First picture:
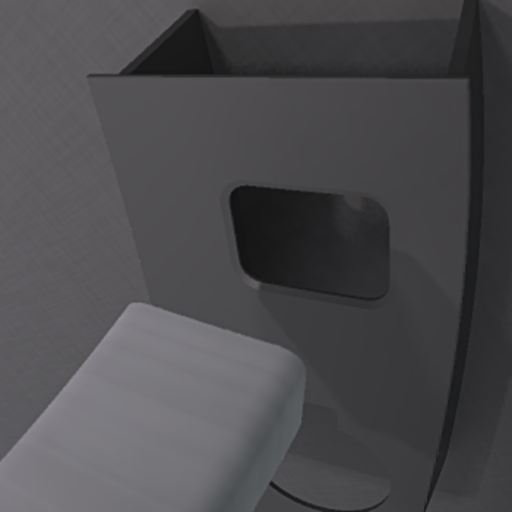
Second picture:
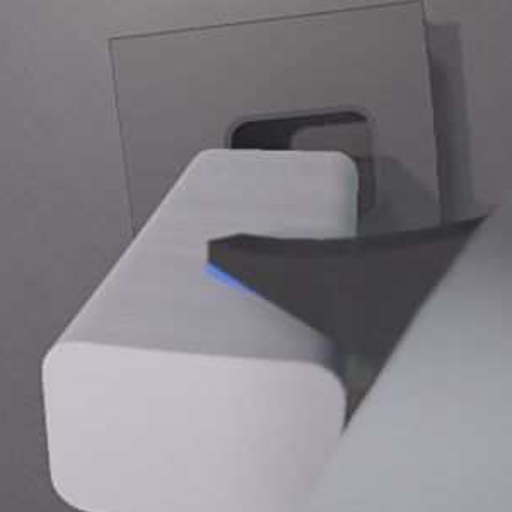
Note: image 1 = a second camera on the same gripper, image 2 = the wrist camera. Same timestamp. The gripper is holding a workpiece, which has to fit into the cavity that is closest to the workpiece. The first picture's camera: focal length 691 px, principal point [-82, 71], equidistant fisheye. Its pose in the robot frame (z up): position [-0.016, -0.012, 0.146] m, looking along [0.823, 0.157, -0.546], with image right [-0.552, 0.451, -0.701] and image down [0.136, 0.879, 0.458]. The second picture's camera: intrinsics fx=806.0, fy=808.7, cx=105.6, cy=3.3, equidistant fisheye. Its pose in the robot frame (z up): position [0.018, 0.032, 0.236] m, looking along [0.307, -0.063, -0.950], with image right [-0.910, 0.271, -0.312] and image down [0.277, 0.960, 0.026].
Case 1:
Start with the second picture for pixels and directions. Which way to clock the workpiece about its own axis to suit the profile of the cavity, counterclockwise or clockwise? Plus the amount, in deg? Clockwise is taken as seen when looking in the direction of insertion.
7 degrees counterclockwise

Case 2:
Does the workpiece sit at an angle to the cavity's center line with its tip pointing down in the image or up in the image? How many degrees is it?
4 degrees up

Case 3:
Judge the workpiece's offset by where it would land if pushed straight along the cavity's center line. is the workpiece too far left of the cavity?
yes

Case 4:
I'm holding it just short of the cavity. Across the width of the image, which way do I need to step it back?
To the right.

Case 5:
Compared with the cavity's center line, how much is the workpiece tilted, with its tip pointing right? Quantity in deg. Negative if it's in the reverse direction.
-1

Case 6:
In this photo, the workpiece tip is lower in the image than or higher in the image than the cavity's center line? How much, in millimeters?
1 mm lower
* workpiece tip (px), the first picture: [215, 368]
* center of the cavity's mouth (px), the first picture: [307, 246]
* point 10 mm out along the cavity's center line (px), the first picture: [289, 279]
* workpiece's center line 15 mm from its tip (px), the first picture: [170, 437]
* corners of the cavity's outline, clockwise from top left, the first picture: [223, 185], [387, 201], [388, 306], [240, 281]
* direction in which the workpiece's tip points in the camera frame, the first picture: [0.67, -0.52, 0.53]
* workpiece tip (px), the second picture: [272, 209]
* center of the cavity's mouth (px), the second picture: [303, 169]
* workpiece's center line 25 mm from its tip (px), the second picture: [256, 258]
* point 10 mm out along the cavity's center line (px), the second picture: [300, 179]
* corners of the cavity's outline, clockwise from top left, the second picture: [227, 123], [369, 109], [378, 214], [239, 225]
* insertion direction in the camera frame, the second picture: [0.31, -0.03, 0.95]
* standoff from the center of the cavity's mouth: 34 mm
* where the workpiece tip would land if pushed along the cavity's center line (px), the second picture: [289, 171]
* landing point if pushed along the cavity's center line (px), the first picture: [291, 244]
